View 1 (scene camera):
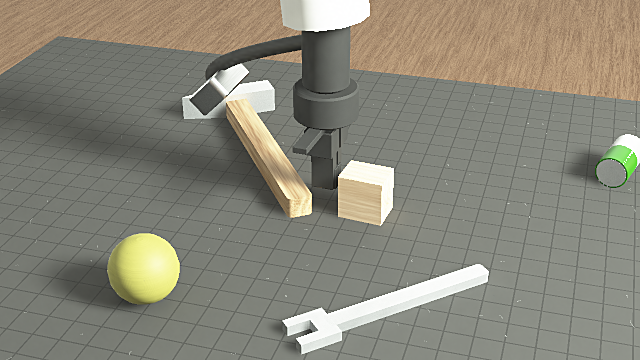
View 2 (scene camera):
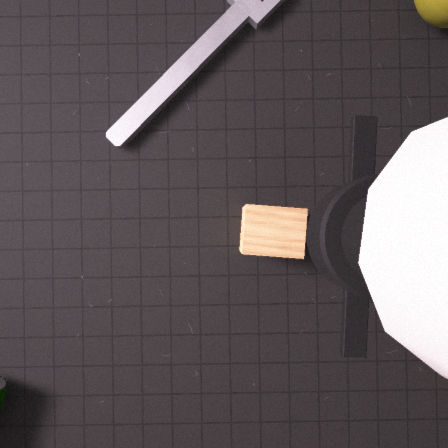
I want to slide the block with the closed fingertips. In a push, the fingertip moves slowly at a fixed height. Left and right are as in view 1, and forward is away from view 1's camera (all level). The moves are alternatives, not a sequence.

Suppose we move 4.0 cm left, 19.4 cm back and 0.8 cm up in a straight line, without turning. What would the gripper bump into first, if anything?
Nothing

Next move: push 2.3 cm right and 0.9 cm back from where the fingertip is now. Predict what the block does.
It slides along with almost no turn.

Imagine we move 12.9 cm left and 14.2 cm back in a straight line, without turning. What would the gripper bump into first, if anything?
The ball
